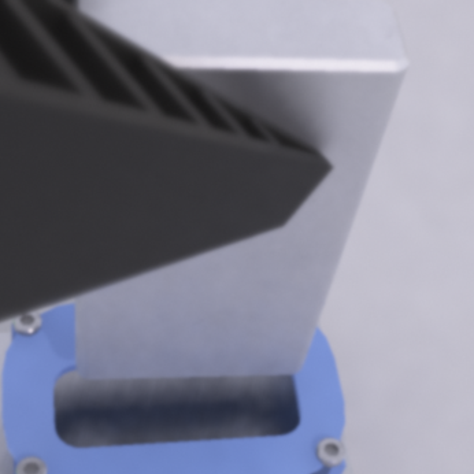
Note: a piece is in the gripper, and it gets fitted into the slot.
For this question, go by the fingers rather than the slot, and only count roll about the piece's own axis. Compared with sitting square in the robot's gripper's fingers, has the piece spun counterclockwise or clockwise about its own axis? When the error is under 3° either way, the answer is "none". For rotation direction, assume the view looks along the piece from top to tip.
Clockwise
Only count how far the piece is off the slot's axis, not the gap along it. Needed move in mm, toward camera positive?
6.9 mm
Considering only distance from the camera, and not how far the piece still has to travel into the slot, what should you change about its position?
Move it closer to the camera
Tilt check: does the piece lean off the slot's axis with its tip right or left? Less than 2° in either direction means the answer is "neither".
neither
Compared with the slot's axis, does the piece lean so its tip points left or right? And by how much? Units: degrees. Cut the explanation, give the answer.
Left, 0.1°
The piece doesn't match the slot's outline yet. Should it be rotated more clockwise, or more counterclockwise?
It should be rotated more counterclockwise.
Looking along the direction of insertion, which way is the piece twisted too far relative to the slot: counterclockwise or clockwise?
clockwise
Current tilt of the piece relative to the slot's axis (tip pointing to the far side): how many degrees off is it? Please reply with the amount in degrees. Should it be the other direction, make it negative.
0.6
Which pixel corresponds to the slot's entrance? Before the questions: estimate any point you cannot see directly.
[178, 399]
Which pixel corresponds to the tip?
[189, 348]
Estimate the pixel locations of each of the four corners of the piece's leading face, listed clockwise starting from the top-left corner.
[79, 325], [290, 321], [298, 372], [80, 377]
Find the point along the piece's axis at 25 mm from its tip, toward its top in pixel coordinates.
[201, 276]
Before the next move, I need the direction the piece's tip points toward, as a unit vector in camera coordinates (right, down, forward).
[-0.11, 0.55, 0.83]
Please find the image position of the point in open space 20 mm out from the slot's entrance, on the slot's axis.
[186, 347]
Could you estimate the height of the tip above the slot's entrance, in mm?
9.2 mm
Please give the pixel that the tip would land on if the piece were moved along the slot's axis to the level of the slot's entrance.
[185, 372]
